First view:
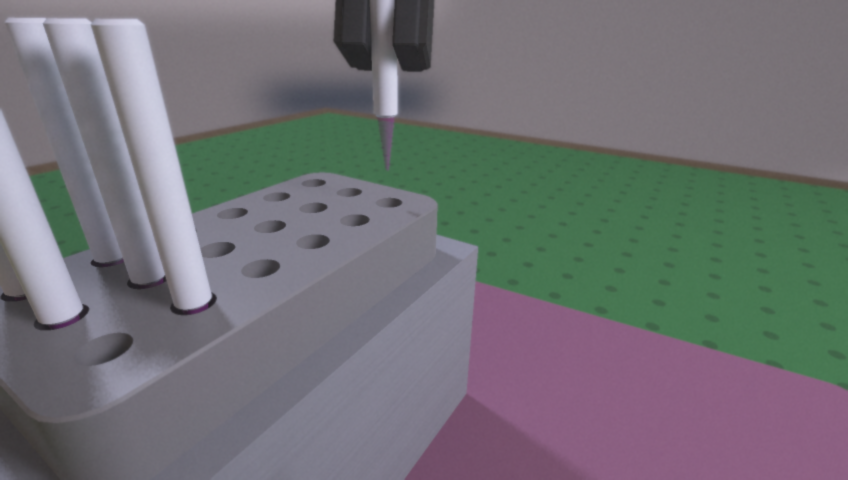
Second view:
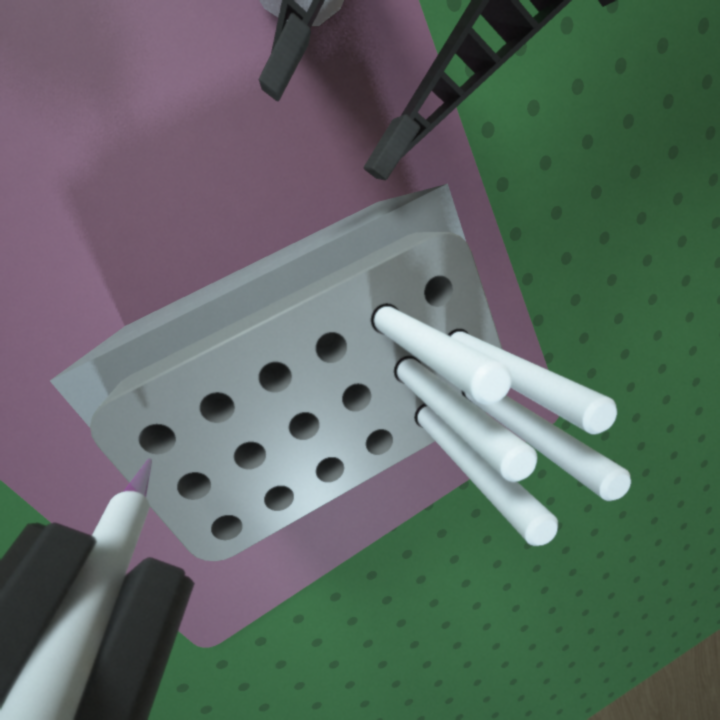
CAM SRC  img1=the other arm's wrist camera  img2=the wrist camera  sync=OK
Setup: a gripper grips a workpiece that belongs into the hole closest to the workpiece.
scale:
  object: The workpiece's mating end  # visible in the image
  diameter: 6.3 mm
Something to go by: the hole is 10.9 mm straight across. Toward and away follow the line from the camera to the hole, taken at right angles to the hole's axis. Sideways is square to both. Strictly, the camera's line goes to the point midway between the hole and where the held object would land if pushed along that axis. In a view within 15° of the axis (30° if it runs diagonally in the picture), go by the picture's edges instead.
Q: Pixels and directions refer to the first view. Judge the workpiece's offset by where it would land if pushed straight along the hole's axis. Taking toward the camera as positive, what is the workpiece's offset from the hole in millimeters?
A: 1 mm
